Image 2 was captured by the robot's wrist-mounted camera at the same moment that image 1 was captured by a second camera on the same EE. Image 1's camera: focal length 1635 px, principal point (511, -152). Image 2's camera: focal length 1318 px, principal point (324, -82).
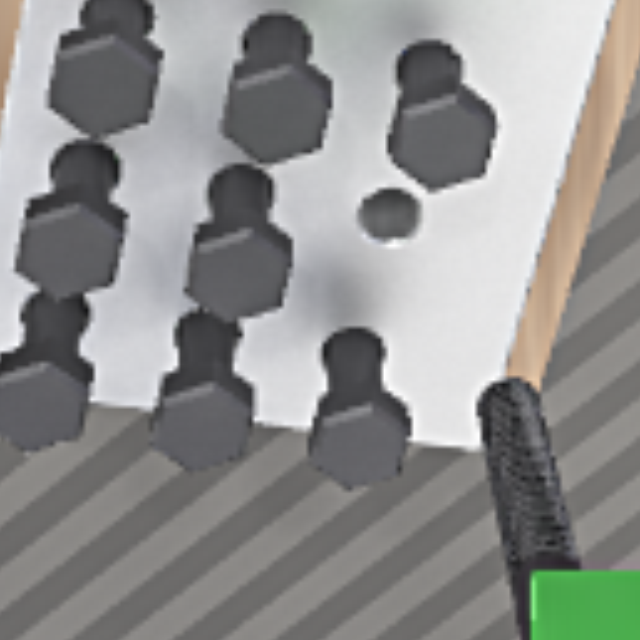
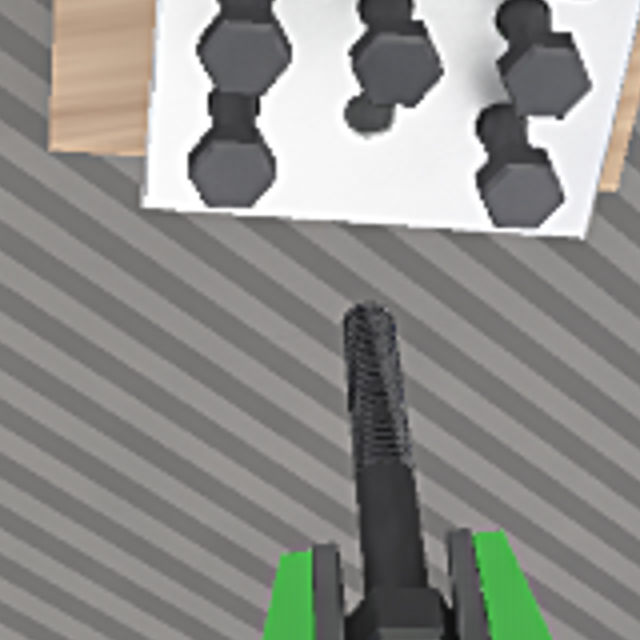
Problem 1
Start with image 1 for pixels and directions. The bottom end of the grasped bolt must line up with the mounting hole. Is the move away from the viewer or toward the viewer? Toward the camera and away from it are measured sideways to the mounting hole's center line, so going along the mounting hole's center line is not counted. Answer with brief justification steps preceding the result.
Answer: Image 1: tip at (507, 402), mounting hole at (390, 217)
Image 2: tip at (368, 321), mounting hole at (368, 115)
Let g be the gap along the axis, d the offset away from image 1's camera, and s the offset to the right in image 1
s ≈ 8.1 mm
In image 1 it looks 18.0 mm out along the axis: 0.52 g + 0.85 d - 0.04 s = 18.0
In image 2 it looks -3.2 mm across the axis (right is positive): -0.99 d + 0.15 s = -3.2
Solving: g = 27.9 mm, d = 4.5 mm
=> Toward

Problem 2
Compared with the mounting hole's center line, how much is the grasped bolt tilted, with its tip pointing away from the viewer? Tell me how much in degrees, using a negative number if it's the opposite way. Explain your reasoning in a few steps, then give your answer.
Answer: If it were straight, the grasped bolt would be seen about 38° from end-on
It's seen about 38° from end-on
Its back end leans 38 - 38 = 0°
=> 0
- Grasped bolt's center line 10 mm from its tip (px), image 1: (523, 476)
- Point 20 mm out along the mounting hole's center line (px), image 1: (405, 329)
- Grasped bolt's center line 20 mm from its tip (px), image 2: (383, 462)
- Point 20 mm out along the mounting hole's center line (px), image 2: (381, 211)
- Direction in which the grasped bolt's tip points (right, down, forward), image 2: [-0.04, -0.42, 0.91]
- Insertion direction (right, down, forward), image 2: [-0.04, -0.42, 0.91]
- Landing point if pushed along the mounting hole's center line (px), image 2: (352, 173)
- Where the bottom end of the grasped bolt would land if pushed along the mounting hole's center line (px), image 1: (471, 237)

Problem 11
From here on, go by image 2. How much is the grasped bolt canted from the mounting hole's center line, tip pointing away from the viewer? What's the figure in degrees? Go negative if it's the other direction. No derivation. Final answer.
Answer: 0
